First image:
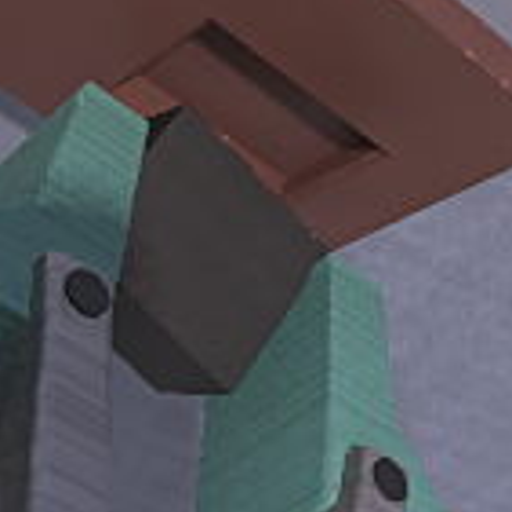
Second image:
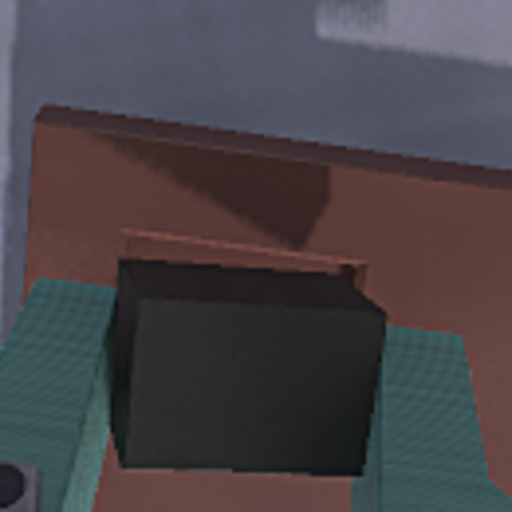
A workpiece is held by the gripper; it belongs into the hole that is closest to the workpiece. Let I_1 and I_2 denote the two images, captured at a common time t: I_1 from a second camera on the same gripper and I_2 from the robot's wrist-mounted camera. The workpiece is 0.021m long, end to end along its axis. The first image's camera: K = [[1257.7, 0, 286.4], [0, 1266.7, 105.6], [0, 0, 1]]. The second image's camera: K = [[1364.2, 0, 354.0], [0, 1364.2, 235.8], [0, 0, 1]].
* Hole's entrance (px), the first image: (246, 123)
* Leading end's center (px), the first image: (223, 187)
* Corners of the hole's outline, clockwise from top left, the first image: (116, 93), (211, 27), (378, 154), (277, 206)
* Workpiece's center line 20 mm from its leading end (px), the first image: (125, 316)
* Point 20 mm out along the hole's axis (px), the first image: (206, 258)
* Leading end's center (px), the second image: (222, 339)
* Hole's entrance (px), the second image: (232, 326)
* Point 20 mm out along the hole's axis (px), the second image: (218, 415)
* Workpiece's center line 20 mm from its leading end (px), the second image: (254, 387)
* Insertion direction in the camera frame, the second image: [0.00, -0.41, 0.91]
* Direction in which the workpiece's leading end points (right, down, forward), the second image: [-0.25, -0.16, 0.95]
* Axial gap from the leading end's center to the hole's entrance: 8.1 mm
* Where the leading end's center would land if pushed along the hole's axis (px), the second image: (227, 306)
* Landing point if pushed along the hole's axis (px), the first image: (239, 135)
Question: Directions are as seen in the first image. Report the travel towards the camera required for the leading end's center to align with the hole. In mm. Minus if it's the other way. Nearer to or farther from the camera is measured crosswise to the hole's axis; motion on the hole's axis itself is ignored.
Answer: 2.7
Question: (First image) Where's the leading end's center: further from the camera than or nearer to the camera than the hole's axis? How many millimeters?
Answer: Further, 2.7 mm
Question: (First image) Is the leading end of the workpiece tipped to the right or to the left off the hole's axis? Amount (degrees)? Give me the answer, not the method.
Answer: Right, 18 degrees
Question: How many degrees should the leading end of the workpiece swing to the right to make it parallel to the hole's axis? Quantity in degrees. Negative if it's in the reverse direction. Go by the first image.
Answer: -18
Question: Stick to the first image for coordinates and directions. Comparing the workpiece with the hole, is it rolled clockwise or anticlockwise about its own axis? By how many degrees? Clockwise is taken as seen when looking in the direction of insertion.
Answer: 0 degrees
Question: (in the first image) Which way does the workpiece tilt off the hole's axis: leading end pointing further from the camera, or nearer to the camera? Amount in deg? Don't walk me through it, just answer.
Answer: Nearer, 8 degrees
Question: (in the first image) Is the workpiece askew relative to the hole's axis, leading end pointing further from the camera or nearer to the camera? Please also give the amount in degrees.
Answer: Nearer, 8 degrees
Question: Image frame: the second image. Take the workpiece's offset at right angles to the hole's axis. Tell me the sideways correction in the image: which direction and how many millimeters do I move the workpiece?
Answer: Right, 1.0 mm
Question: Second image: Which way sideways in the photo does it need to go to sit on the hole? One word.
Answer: right
